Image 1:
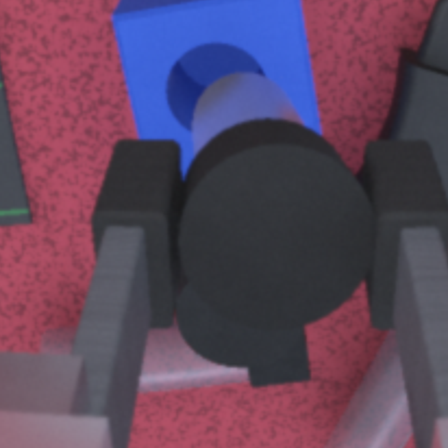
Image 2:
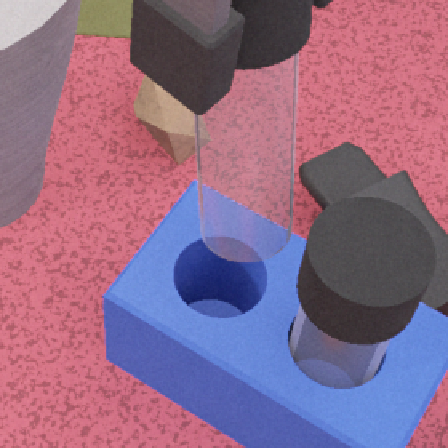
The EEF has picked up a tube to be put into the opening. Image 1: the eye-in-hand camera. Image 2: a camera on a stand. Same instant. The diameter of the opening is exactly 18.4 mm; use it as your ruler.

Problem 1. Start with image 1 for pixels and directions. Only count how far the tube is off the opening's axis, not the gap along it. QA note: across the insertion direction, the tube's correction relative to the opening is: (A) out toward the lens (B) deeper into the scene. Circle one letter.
A
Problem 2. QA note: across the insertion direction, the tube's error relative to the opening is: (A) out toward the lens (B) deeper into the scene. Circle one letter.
B
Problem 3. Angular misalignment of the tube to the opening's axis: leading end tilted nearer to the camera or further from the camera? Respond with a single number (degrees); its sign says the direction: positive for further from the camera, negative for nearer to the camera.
10
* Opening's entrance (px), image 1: (217, 91)
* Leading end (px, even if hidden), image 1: (243, 122)
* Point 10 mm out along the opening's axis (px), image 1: (215, 111)
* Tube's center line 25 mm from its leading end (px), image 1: (254, 157)
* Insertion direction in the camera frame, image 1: [-0.04, -0.32, 0.95]
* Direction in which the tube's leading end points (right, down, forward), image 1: [-0.10, -0.15, 0.98]
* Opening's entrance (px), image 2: (220, 275)
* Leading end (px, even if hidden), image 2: (245, 230)
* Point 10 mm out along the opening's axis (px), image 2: (224, 249)
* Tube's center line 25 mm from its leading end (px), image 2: (245, 133)
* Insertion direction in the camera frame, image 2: [0.00, 0.57, 0.82]
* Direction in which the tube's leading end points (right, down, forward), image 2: [0.08, 0.70, 0.71]
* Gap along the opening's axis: 12.1 mm
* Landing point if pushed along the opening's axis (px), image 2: (240, 263)
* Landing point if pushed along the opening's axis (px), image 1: (244, 97)
